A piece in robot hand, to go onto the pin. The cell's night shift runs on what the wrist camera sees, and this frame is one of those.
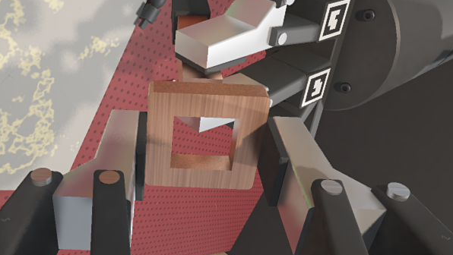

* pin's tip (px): (200, 95)
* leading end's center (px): (202, 130)
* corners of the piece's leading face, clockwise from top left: (149, 79), (266, 84), (248, 174), (145, 170)
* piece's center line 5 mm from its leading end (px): (203, 139)
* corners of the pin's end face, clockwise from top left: (183, 77), (222, 79), (218, 112), (180, 111)
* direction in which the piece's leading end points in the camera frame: [0.02, -0.53, 0.85]
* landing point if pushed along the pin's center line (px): (198, 103)
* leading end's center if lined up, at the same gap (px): (204, 122)
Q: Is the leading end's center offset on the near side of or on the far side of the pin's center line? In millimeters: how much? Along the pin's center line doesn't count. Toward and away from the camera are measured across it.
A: far side, 3.0 mm
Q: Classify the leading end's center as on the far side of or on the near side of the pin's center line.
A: far side
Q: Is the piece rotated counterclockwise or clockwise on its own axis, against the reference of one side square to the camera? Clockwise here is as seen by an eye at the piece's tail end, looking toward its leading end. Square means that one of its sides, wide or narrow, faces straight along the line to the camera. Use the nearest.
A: clockwise
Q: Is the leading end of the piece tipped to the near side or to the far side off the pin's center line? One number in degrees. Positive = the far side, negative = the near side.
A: 0.0
